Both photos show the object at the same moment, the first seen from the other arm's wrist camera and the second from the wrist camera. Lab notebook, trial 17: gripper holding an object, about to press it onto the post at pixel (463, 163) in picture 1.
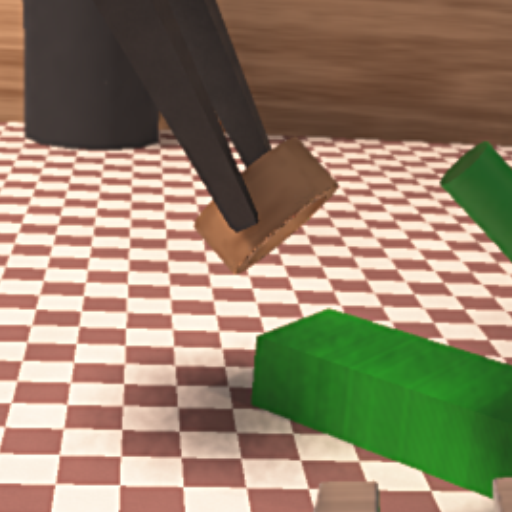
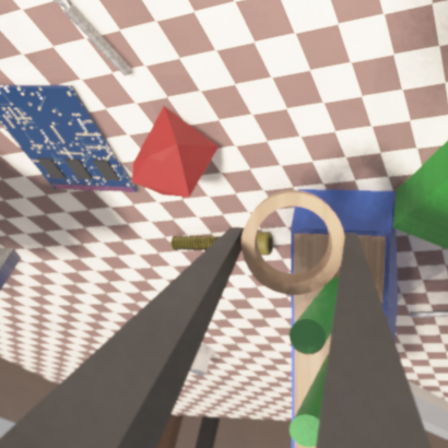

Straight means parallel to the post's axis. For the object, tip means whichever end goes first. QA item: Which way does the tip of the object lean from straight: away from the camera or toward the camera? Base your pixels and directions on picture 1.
The tip leans 14° toward the camera.

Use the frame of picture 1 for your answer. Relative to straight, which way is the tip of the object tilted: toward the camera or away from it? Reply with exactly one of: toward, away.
toward

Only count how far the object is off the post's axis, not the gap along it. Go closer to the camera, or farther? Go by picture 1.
Closer.

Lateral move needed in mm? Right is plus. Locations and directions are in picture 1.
34.3 mm
